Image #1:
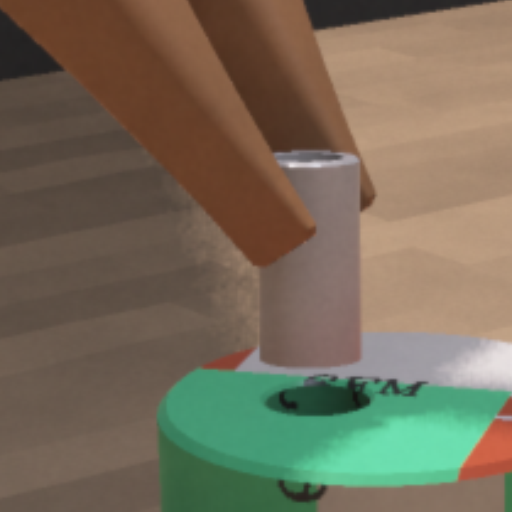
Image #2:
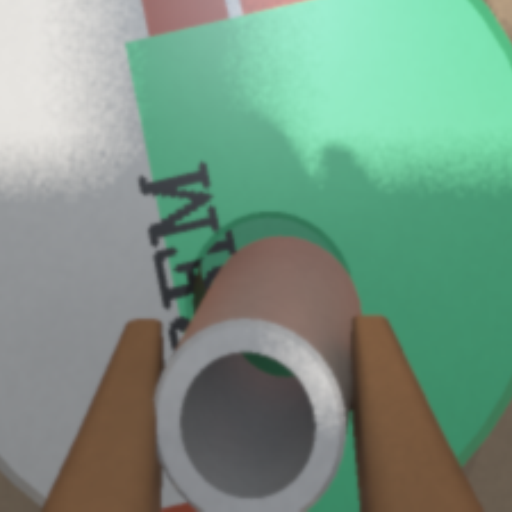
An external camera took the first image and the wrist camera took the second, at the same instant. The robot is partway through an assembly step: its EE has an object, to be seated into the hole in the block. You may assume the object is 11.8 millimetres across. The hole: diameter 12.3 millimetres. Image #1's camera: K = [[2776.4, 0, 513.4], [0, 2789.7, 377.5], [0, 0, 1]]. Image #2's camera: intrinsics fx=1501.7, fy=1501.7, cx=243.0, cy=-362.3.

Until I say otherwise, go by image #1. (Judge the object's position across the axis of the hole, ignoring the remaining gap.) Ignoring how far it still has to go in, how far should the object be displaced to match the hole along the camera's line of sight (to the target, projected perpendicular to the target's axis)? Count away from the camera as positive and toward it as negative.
+0.8 mm
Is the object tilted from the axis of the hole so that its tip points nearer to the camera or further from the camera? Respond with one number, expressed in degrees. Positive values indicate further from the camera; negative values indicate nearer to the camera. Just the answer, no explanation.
-7
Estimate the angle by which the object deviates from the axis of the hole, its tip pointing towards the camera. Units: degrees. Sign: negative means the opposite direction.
7
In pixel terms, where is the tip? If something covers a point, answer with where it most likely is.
x=310, y=358
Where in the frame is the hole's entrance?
x=317, y=397
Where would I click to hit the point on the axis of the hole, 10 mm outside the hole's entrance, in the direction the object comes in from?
x=315, y=314
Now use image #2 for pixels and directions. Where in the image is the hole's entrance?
x=270, y=301
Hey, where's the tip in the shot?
x=283, y=318
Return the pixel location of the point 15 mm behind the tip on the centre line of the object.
x=262, y=381
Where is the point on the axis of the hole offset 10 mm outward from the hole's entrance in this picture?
x=270, y=330
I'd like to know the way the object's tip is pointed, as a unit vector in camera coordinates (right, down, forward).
[0.12, 0.17, 0.98]
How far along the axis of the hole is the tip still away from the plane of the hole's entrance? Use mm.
5.0 mm
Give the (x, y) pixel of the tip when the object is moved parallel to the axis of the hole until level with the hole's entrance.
x=282, y=304
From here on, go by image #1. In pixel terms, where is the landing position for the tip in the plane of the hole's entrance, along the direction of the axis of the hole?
x=311, y=399
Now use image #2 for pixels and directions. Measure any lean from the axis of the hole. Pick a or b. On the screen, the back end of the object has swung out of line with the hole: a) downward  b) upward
a
